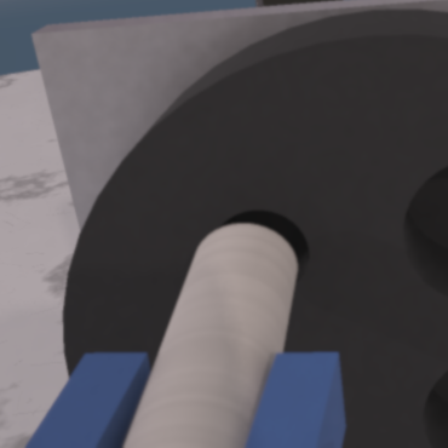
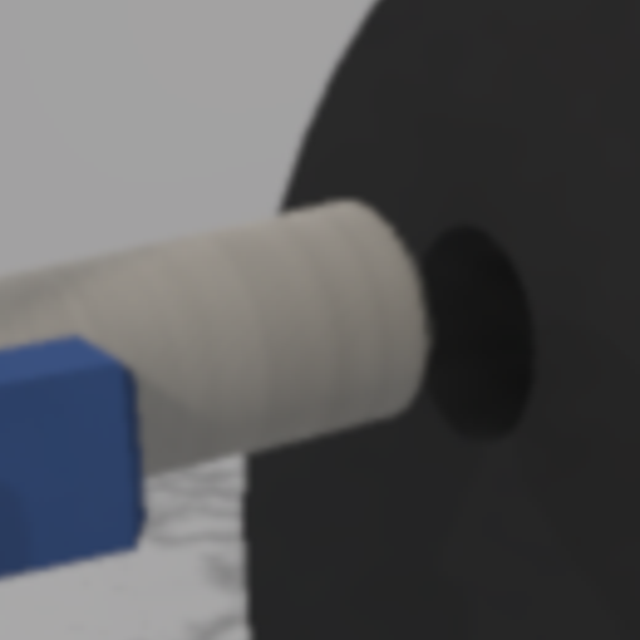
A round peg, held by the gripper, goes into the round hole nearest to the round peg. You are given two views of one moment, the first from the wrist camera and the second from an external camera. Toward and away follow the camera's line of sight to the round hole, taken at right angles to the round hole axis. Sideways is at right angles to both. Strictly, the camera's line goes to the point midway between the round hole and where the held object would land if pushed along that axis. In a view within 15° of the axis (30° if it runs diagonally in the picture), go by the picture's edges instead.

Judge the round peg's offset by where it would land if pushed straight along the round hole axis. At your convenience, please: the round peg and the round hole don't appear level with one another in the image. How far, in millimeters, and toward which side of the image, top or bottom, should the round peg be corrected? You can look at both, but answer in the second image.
Toward the bottom, 4.2 mm

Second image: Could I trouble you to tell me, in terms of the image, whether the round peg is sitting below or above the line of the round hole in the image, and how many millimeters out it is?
Above, 4.2 mm

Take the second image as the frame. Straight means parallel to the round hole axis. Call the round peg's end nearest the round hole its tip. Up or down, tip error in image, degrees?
Up 5.9°

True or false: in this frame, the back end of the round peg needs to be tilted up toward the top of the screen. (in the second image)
True

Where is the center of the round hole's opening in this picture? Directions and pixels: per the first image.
(260, 253)

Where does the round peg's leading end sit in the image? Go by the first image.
(247, 261)

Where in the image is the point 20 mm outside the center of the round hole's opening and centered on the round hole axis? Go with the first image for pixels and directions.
(244, 298)

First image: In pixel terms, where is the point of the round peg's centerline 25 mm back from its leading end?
(227, 334)

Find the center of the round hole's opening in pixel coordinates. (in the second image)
(472, 334)

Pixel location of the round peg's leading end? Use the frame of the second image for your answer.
(380, 304)

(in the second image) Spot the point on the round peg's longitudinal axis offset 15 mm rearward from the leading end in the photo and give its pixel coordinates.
(256, 334)

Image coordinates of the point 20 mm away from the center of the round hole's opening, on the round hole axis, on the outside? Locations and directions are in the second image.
(309, 354)

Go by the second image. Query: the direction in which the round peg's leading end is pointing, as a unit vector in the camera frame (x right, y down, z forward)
[0.86, -0.15, 0.48]

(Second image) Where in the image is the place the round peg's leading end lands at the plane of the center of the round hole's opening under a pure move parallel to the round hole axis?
(469, 294)

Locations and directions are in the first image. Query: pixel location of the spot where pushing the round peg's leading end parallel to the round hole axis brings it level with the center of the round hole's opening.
(256, 238)
